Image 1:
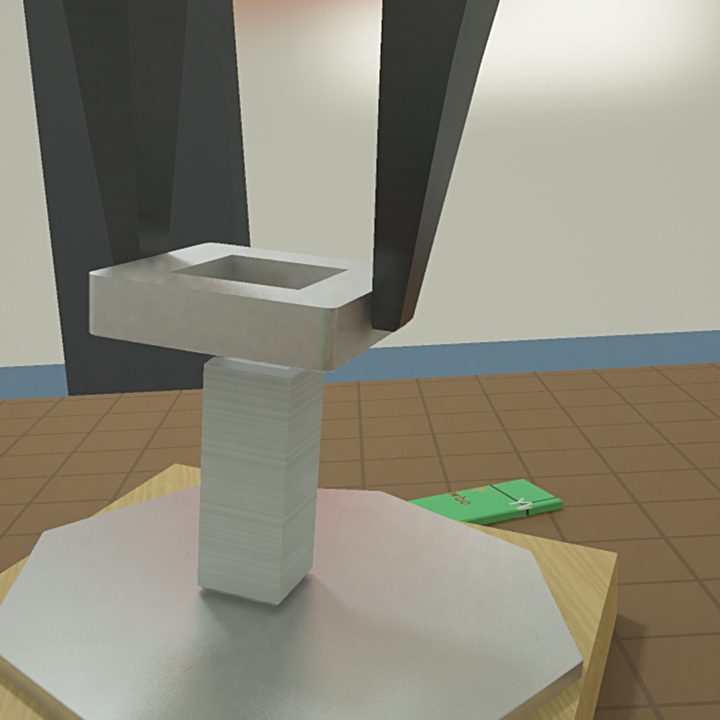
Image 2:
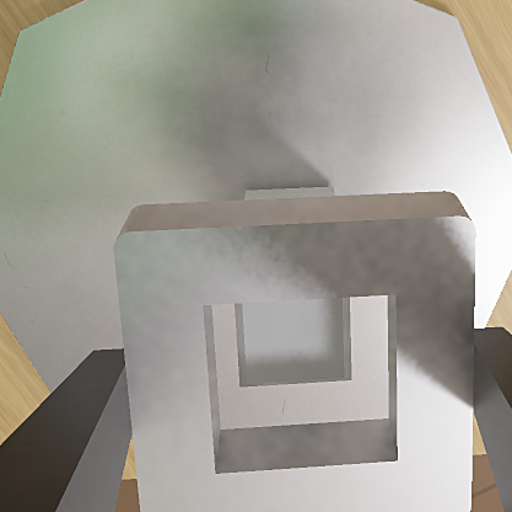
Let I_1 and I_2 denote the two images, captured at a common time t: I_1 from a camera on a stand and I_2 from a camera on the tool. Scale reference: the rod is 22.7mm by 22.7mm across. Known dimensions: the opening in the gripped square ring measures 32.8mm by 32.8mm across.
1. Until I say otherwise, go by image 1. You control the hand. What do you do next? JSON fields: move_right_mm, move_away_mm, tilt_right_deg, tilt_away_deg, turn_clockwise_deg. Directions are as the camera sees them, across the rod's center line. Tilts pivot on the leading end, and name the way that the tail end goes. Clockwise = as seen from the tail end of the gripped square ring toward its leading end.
{"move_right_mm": 1.9, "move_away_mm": 0.4, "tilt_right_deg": 0, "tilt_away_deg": 0, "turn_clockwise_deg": 0}
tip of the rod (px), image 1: (266, 354)
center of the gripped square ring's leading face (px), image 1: (260, 326)
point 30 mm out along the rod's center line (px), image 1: (272, 234)
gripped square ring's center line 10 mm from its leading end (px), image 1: (262, 287)
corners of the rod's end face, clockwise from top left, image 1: (213, 357), (248, 340), (317, 351), (287, 369)
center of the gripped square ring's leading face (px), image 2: (302, 347)
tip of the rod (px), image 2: (294, 336)
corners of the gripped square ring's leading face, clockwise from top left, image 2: (126, 204), (460, 189), (457, 473), (154, 495)
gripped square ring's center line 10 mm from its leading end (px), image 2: (303, 374)
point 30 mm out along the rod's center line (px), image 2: (296, 420)
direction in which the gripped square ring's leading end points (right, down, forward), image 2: [-0.09, -0.27, 0.96]
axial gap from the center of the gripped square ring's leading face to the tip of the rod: 7.1 mm
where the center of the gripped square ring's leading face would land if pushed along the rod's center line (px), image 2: (301, 330)
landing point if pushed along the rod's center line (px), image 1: (259, 354)
